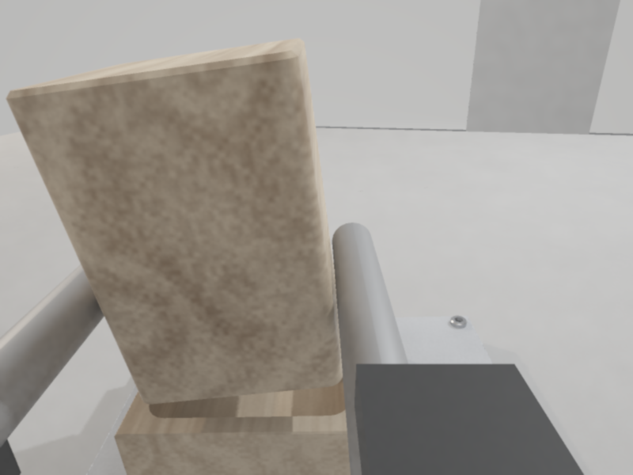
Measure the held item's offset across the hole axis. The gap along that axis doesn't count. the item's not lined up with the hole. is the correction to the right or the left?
to the right
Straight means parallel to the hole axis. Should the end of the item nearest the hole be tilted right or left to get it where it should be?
left
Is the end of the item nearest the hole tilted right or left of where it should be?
right
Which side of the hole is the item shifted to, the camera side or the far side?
The camera side, 6 mm.
